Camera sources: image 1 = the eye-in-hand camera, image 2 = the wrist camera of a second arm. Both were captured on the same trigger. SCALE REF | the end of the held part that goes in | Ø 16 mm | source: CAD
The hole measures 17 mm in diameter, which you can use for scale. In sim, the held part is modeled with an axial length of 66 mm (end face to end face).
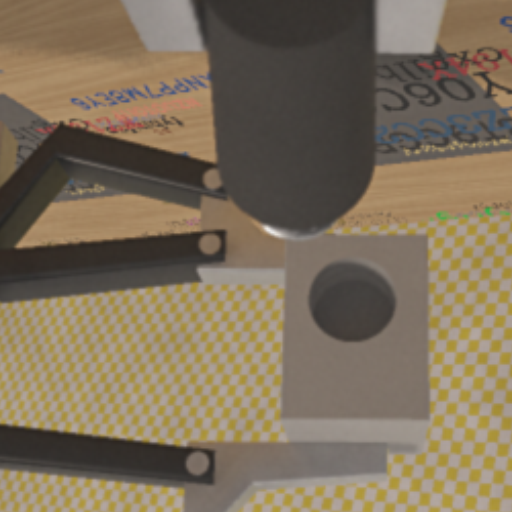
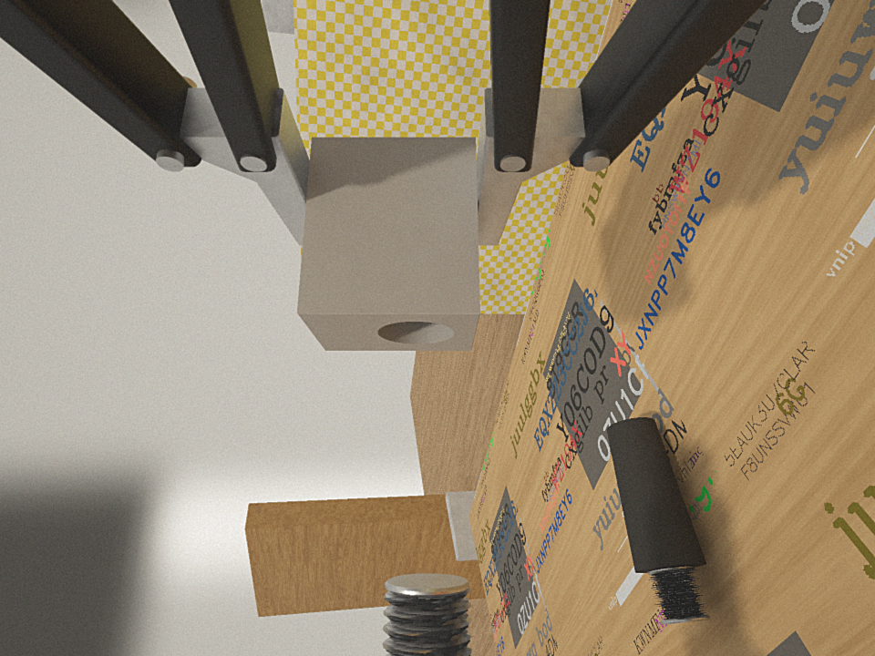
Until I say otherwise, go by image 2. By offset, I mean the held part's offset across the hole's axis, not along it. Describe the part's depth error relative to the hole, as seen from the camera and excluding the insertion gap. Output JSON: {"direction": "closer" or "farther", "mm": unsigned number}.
{"direction": "closer", "mm": 7.7}
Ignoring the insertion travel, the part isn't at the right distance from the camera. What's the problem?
It's too close to the camera.
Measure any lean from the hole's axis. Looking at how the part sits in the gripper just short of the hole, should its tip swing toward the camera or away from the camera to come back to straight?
Its tip should swing 2° away from the camera.
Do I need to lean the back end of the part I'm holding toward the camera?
Yes.
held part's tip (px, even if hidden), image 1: [298, 194]
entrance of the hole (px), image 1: [352, 299]
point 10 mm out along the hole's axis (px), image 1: [351, 284]
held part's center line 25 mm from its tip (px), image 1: [295, 129]
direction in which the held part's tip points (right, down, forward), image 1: [-0.04, 0.34, 0.94]
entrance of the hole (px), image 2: [416, 333]
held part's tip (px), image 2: [427, 580]
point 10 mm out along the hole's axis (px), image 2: [415, 377]
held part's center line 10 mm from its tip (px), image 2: [427, 642]
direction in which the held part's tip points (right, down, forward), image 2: [0.00, -0.97, 0.26]
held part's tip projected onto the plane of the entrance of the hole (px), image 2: [428, 322]
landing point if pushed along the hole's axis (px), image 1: [313, 284]
